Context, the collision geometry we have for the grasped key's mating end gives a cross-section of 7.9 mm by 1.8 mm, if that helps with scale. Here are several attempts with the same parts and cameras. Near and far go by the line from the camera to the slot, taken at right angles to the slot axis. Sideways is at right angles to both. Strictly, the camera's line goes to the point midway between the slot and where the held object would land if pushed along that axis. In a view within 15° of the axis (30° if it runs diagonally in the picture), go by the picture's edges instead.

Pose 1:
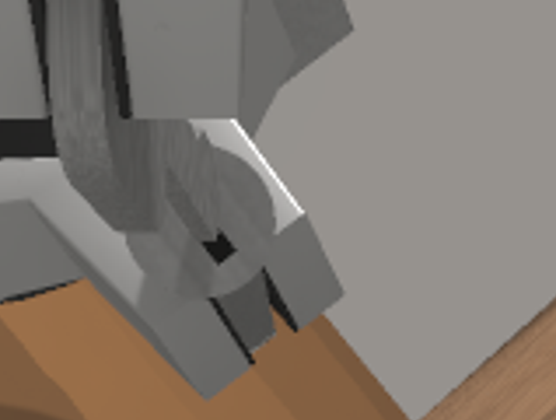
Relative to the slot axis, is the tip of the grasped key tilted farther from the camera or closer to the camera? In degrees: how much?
2 deg farther
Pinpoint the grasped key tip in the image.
(209, 203)
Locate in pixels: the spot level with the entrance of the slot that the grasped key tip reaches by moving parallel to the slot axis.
(209, 204)

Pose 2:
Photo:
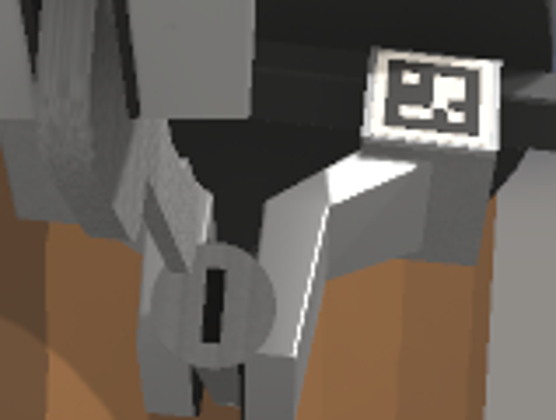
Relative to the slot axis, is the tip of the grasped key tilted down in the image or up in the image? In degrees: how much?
0 deg
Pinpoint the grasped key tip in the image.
(186, 237)
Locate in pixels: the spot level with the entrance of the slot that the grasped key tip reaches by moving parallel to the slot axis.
(214, 307)

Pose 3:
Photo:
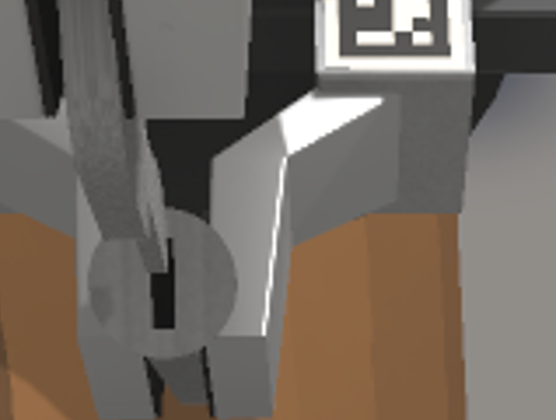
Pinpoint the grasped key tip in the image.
(156, 237)
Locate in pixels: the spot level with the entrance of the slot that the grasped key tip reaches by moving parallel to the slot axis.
(160, 245)

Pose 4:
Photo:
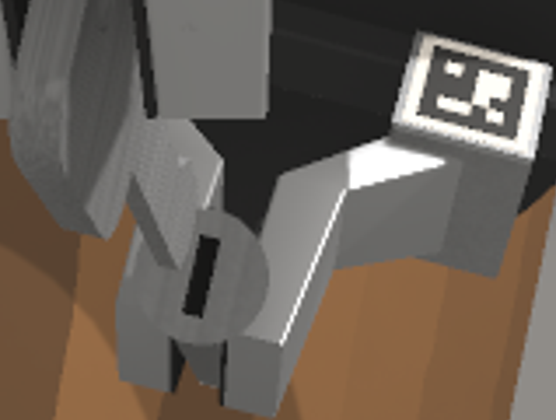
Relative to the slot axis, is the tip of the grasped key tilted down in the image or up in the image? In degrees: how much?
0 deg
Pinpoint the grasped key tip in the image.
(182, 233)
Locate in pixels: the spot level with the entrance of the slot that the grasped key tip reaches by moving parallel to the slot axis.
(199, 276)

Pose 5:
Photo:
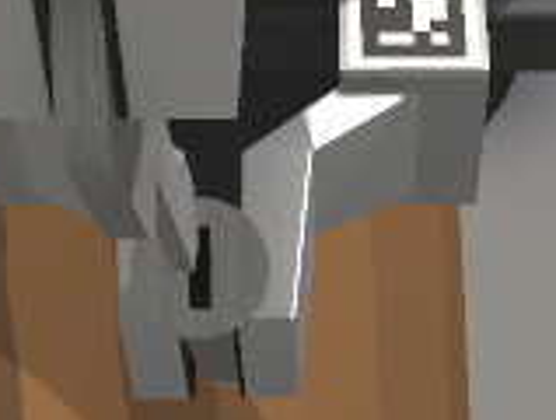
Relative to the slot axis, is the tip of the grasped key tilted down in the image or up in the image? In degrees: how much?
0 deg
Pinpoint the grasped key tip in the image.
(186, 235)
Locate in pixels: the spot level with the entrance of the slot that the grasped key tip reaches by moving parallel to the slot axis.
(199, 268)

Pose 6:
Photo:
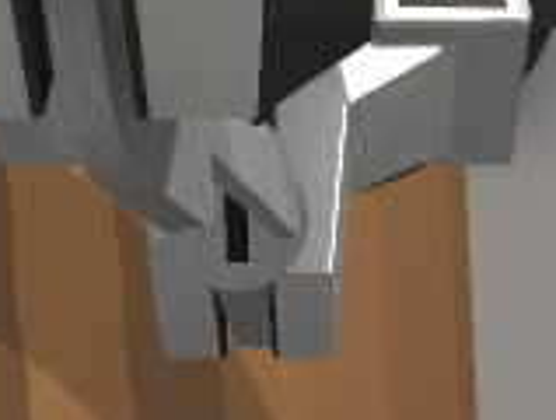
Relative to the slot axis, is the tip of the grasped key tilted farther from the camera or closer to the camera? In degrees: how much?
2 deg farther
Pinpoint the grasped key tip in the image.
(289, 200)
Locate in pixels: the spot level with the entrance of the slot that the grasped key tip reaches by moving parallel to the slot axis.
(292, 226)

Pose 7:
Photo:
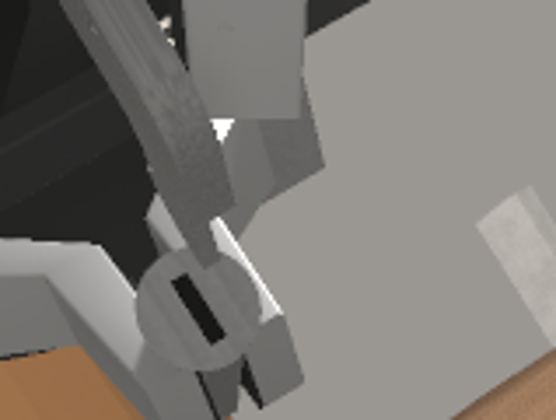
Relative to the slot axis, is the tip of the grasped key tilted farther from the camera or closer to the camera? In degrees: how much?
4 deg farther
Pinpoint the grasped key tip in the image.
(193, 235)
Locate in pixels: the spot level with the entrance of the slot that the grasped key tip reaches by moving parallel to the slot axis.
(194, 320)

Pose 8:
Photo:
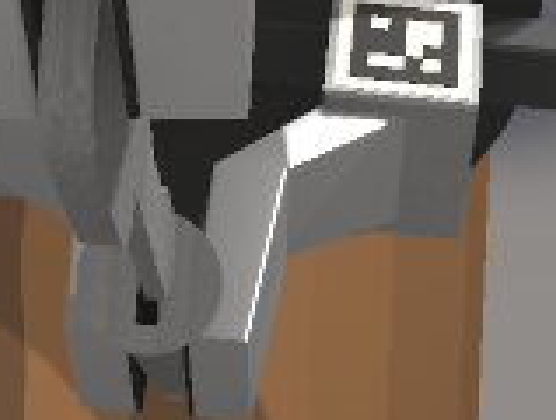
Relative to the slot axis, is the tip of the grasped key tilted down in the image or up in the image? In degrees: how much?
4 deg down
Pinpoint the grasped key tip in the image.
(162, 266)
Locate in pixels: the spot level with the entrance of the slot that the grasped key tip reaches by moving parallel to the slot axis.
(170, 282)
